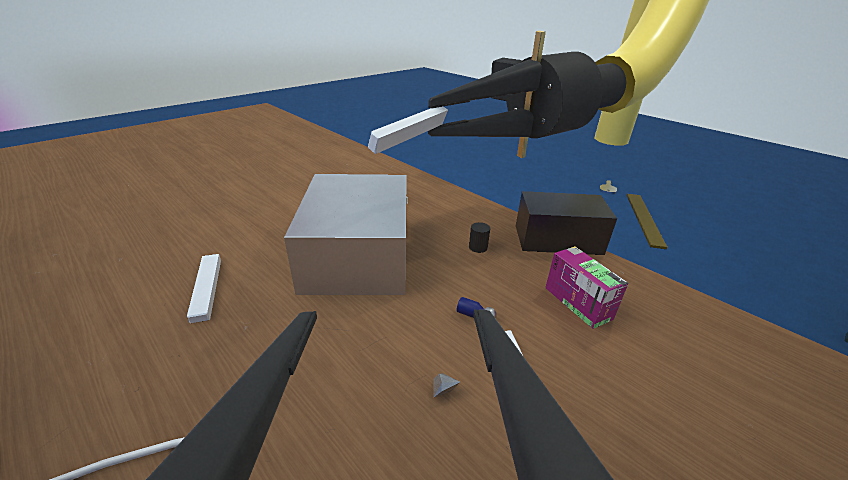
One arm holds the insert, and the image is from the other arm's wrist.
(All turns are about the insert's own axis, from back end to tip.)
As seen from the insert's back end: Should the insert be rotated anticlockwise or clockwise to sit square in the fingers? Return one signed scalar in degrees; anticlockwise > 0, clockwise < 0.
-22
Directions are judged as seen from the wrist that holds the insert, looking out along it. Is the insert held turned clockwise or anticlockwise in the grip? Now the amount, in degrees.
anticlockwise, 22°
